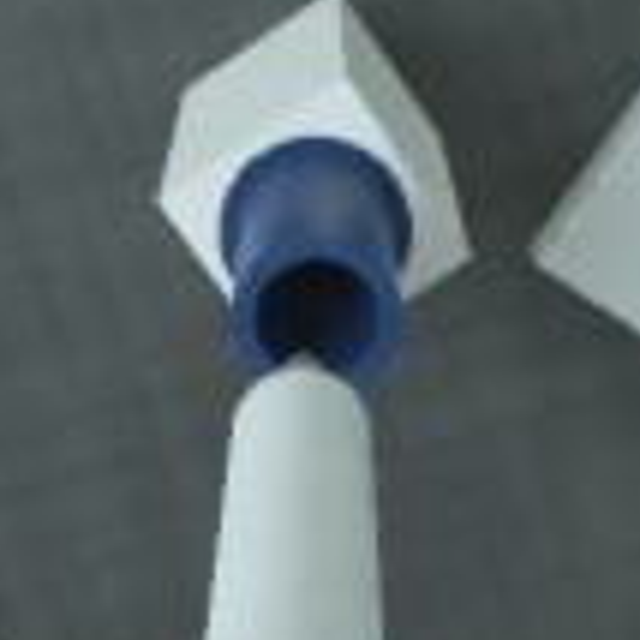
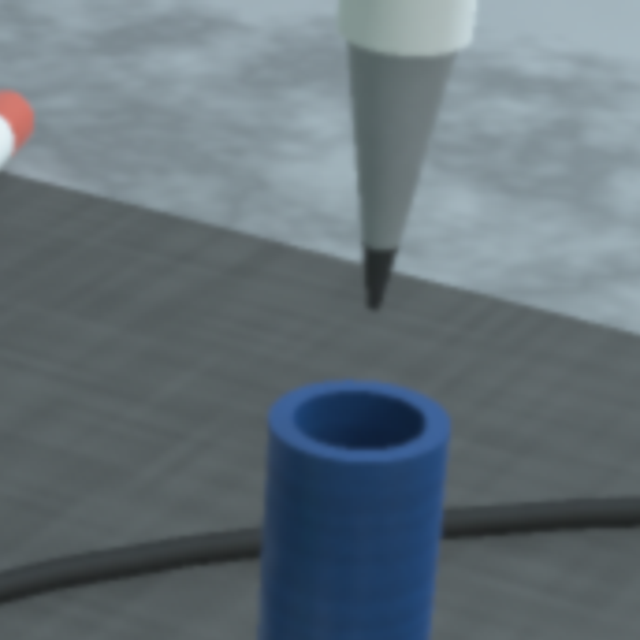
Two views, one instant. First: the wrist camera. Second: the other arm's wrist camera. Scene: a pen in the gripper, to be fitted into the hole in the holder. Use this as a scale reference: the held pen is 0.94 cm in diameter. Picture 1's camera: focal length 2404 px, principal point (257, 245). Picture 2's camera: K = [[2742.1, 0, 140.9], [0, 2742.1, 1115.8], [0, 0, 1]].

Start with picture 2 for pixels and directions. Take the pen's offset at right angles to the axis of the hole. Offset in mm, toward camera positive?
-1.1 mm
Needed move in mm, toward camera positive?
1.1 mm
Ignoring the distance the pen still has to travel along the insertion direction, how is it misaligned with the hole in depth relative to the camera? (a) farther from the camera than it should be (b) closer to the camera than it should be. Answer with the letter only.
a
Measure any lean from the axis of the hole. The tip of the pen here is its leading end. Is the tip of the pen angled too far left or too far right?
Too far left
